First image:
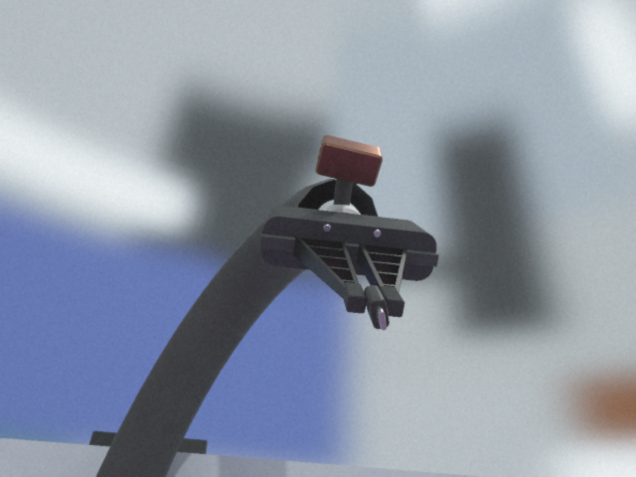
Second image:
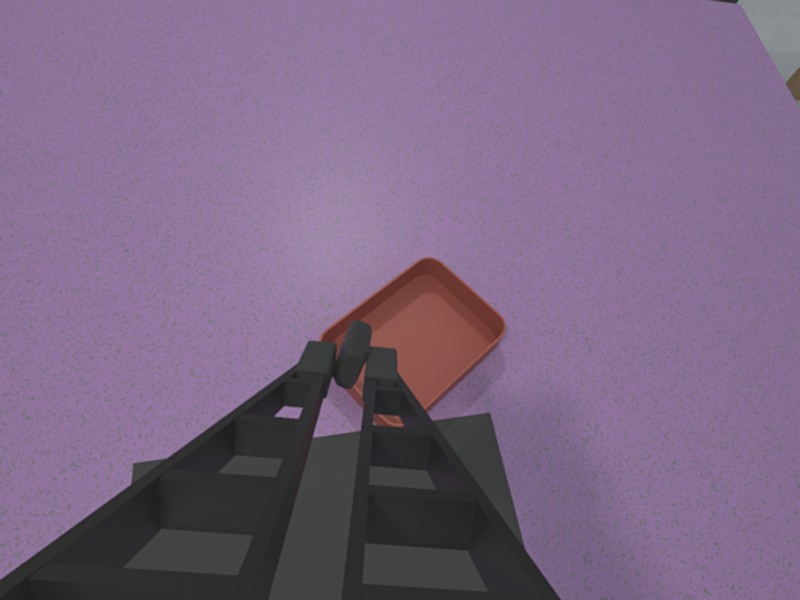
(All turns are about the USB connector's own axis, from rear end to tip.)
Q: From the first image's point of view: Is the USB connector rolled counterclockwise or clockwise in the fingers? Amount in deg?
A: Counterclockwise, 17°
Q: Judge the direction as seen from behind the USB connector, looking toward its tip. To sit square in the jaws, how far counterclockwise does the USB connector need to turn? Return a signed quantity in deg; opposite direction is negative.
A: 17
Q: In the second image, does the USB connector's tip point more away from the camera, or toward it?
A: Away
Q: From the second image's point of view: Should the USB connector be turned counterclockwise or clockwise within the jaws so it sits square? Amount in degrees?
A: Counterclockwise, 17°
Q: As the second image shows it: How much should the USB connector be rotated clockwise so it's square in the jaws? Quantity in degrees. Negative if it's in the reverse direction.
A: -17
